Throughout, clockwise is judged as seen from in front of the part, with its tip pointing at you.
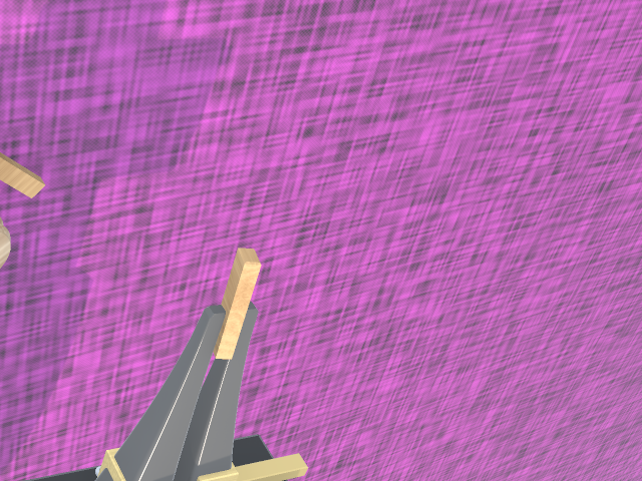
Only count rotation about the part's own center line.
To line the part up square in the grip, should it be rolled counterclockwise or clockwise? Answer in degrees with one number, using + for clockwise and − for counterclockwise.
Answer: -14
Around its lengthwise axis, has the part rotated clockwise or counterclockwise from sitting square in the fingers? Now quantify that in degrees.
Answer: Clockwise, 14°
